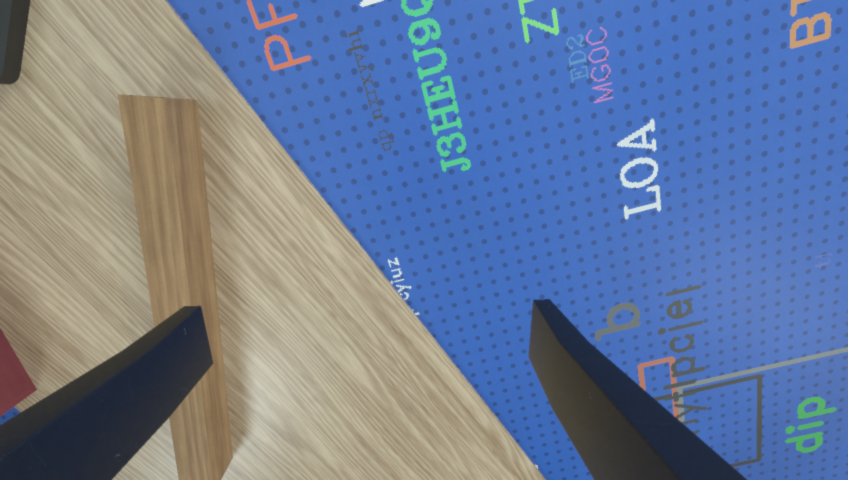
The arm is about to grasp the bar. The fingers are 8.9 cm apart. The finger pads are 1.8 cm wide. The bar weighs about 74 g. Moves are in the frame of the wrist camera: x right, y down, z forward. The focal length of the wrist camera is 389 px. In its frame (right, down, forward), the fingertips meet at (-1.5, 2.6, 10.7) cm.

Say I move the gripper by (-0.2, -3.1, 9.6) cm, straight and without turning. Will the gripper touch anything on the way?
No.

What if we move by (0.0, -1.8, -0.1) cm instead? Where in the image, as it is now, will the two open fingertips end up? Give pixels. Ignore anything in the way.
(206, 271) and (531, 265)

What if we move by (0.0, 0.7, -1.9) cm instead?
(161, 388) and (552, 380)

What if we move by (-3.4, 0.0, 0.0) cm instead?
(83, 335) and (407, 329)

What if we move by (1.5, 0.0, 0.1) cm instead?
(265, 334) and (584, 328)
